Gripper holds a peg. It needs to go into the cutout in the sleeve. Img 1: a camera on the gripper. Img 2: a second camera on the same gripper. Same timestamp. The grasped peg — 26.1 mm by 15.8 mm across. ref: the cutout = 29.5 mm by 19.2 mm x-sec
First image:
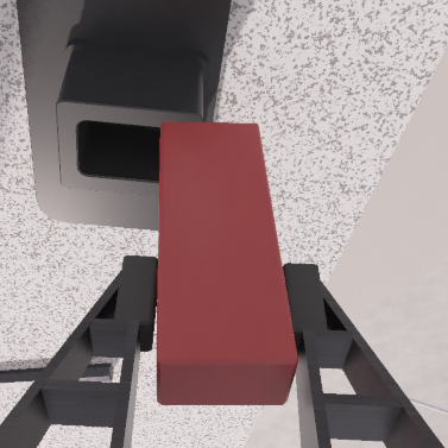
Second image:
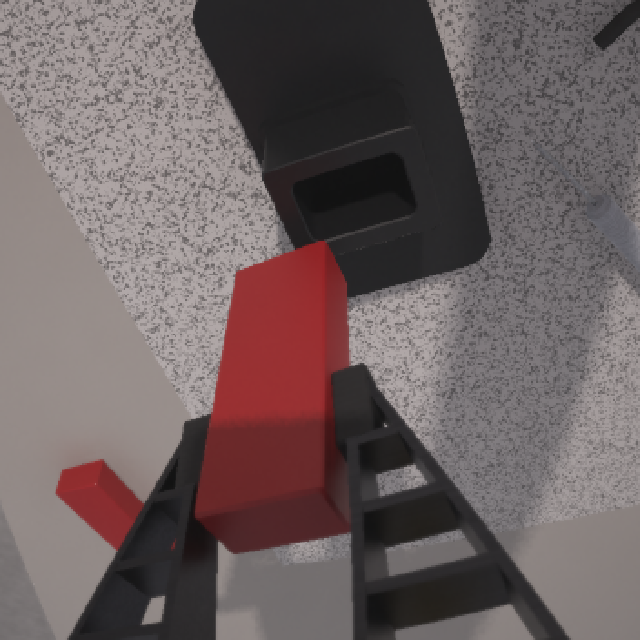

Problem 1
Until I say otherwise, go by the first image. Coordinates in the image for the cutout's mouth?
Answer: x=128, y=153
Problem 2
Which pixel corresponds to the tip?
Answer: x=208, y=145
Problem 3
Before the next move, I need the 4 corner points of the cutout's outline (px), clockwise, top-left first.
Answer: x=77, y=120, x=181, y=130, x=175, y=183, x=78, y=174
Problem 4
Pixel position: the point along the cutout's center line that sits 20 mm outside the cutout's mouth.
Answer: x=122, y=197
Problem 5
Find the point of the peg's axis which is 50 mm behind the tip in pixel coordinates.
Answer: x=217, y=282
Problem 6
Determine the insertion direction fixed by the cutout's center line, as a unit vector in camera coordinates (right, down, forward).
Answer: [0.03, -0.74, 0.67]
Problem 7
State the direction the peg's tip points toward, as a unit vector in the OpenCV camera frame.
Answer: [-0.01, -0.75, 0.66]
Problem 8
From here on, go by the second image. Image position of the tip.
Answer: x=291, y=276
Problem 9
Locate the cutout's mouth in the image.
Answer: x=355, y=199
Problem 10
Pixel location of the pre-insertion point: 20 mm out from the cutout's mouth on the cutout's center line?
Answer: x=362, y=239
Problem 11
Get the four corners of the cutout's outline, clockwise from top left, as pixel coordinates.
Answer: x=289, y=185, x=399, y=151, x=418, y=213, x=314, y=244
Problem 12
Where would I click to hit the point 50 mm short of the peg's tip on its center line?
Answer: x=281, y=418
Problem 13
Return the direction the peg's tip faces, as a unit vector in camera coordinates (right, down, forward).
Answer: [0.10, -0.75, 0.65]
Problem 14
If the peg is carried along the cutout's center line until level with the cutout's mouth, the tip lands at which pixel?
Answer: x=291, y=257
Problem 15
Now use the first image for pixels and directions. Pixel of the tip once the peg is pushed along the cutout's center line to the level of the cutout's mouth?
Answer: x=208, y=127
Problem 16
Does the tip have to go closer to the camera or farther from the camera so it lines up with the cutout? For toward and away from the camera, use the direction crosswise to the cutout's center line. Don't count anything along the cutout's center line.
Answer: farther
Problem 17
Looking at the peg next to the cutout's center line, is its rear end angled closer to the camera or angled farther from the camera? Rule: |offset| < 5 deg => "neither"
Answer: neither
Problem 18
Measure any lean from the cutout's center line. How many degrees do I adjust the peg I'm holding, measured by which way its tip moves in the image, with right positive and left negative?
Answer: 2°
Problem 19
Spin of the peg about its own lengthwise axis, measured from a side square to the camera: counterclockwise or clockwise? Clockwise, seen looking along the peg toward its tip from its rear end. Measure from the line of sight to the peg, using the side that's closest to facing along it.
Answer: clockwise
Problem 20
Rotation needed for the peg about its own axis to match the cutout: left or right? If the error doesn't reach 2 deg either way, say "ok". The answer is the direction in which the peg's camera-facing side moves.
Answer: right
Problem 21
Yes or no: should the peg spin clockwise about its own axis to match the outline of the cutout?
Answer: yes
